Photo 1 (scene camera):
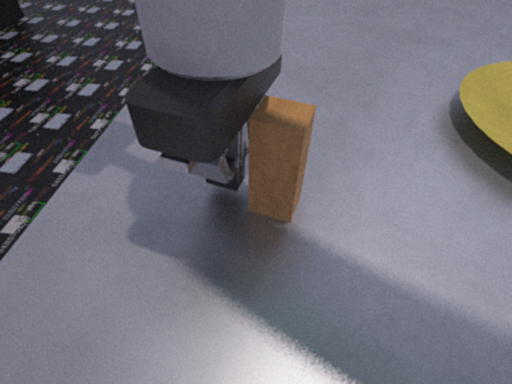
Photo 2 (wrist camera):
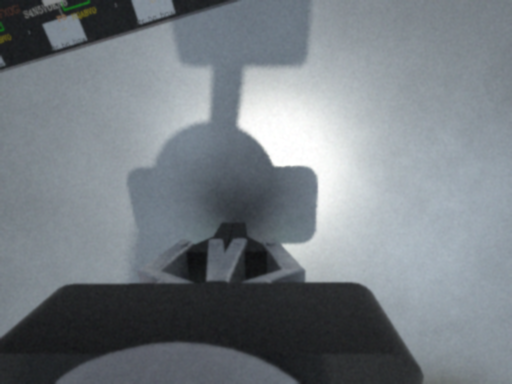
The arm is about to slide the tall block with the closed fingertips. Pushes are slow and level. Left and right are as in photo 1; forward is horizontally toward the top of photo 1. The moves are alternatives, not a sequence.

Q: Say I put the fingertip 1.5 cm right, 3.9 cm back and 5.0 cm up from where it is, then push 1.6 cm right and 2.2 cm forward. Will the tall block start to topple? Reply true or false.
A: true

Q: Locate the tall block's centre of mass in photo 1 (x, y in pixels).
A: (278, 163)

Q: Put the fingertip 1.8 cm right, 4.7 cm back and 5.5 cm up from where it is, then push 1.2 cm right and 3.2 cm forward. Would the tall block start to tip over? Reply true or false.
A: true
